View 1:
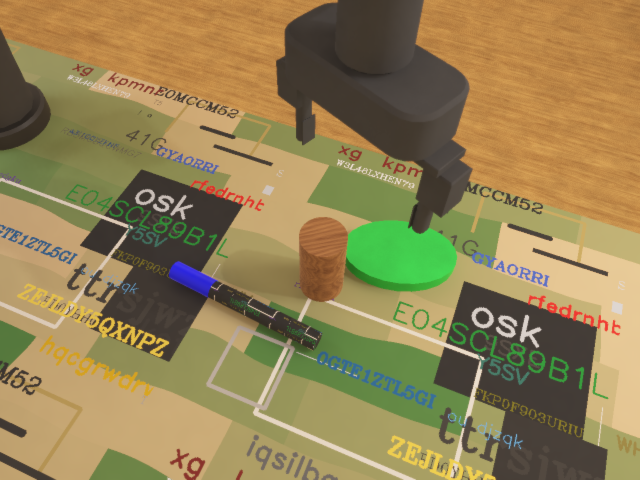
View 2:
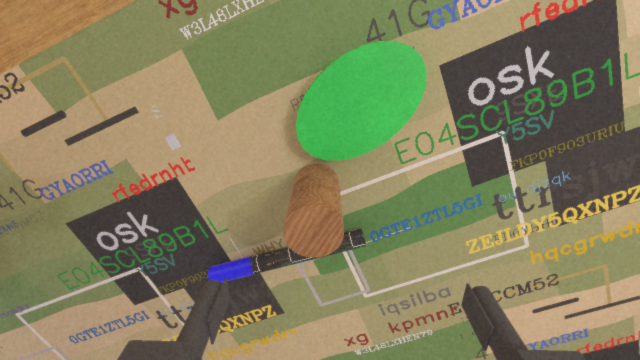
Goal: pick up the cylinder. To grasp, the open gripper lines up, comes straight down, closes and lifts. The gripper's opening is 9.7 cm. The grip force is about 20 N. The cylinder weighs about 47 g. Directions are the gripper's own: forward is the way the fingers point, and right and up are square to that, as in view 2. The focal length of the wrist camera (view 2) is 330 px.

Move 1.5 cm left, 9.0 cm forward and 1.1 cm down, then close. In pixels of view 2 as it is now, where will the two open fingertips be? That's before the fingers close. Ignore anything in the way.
[243, 207] and [386, 210]

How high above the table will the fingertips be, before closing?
4.8 cm

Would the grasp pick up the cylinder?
Yes
